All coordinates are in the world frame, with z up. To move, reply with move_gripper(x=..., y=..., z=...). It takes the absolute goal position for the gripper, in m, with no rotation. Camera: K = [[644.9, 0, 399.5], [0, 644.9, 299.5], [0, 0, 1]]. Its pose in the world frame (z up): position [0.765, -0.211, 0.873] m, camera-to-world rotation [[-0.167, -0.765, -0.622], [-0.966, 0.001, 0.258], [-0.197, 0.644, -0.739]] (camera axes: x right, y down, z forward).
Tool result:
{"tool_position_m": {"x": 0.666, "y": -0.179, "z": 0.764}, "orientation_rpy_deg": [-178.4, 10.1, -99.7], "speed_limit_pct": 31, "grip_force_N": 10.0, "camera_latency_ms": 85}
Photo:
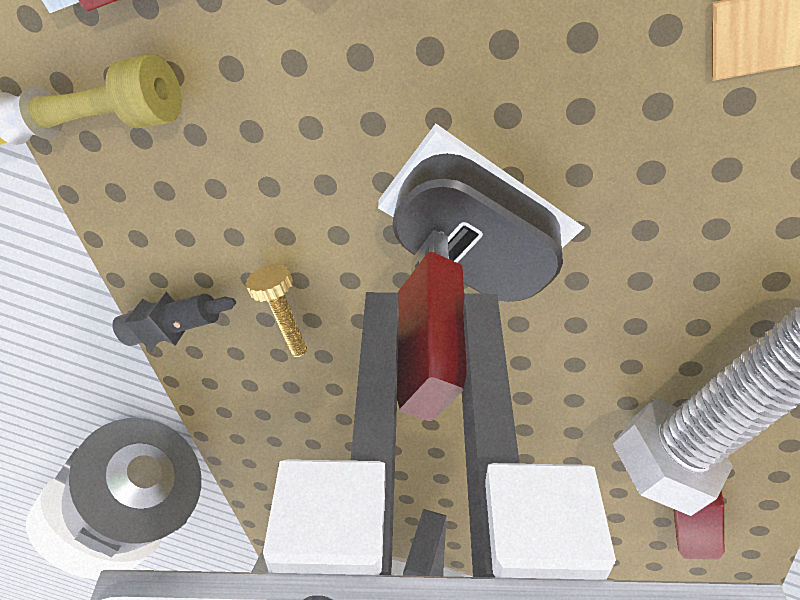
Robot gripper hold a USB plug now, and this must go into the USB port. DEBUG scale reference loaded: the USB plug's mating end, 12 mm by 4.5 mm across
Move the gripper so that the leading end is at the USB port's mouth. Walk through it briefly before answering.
Now at {"x": 0.666, "y": -0.179, "z": 0.764}
Move by {"x": -0.001, "y": -0.007, "z": -0.002}
x: 0.666 - 0.001 = 0.665
y: -0.179 - 0.007 = -0.186
z: 0.764 - 0.002 = 0.762
Answer: move_gripper(x=0.665, y=-0.186, z=0.762)
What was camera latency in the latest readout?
85 ms
